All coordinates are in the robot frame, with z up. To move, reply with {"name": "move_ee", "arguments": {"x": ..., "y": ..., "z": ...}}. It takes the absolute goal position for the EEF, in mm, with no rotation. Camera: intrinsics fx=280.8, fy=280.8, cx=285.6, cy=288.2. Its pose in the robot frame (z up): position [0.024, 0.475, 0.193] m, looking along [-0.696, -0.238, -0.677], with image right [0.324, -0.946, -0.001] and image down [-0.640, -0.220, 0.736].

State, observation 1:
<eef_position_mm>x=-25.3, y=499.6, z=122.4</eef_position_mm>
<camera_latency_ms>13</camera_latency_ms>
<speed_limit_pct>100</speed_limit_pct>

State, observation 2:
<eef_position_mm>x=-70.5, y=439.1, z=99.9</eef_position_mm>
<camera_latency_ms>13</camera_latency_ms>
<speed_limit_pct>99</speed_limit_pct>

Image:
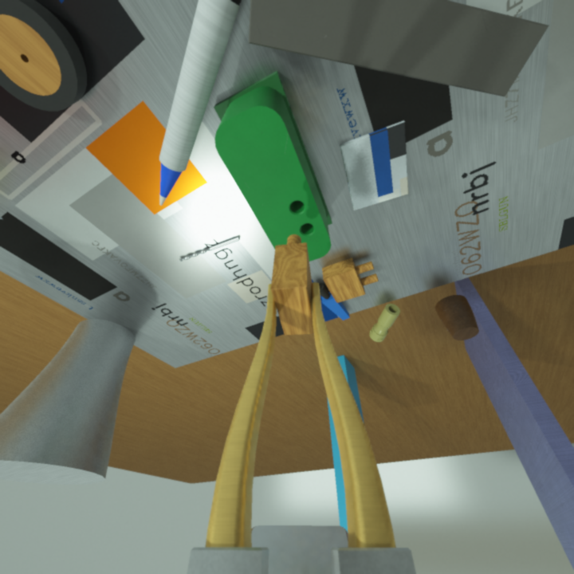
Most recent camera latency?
13 ms
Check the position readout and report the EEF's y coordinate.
439.1
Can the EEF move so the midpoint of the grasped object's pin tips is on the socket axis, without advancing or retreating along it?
{"name": "move_ee", "arguments": {"x": -64.7, "y": 436.6, "z": 99.9}}
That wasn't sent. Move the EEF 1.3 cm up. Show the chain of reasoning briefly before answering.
Now at x=-70.5, y=439.1, z=99.9
Move by x=0.0, y=0.0, z=13.0
x: -70.5 + 0.0 = -70.5
y: 439.1 + 0.0 = 439.1
z: 99.9 + 13.0 = 112.9
Answer: {"name": "move_ee", "arguments": {"x": -70.5, "y": 439.1, "z": 112.9}}
